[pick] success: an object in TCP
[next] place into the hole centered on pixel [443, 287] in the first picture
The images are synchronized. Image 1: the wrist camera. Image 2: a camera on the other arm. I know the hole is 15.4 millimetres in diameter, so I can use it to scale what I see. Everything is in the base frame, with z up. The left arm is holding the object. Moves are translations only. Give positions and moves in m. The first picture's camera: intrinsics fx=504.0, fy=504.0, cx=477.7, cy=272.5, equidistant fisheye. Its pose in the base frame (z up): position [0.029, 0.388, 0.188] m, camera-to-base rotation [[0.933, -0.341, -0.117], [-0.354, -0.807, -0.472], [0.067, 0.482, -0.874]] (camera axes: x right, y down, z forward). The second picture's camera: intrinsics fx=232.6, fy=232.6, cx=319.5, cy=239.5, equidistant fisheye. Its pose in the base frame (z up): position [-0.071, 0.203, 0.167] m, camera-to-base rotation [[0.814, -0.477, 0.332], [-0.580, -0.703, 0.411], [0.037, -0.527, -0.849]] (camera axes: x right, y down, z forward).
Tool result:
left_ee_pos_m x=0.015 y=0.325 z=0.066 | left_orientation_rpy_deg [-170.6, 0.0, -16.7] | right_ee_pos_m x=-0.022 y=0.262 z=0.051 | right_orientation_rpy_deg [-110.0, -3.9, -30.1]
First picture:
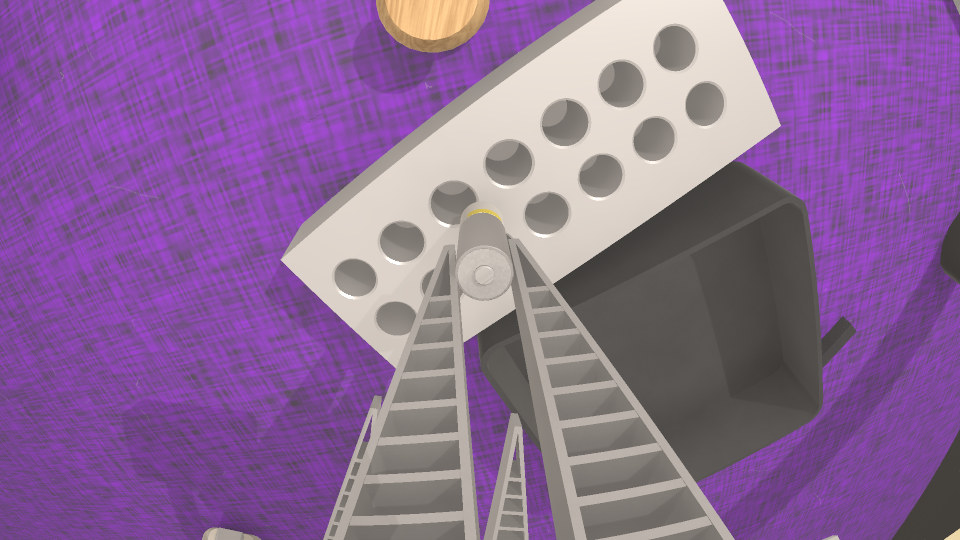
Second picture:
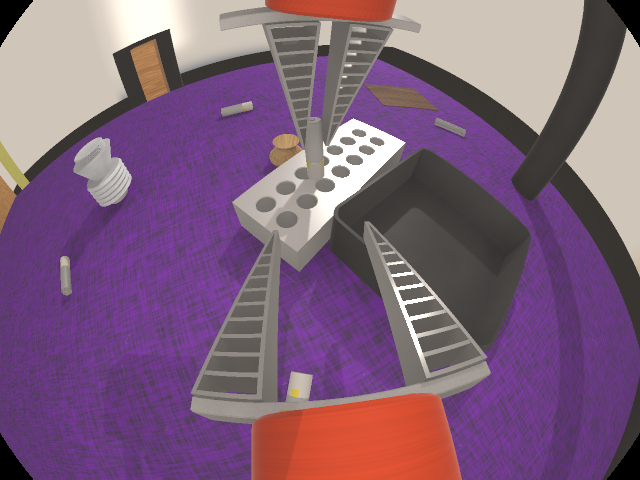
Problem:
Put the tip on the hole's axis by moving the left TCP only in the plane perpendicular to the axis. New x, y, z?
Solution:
x=-0.007 y=0.306 z=0.066
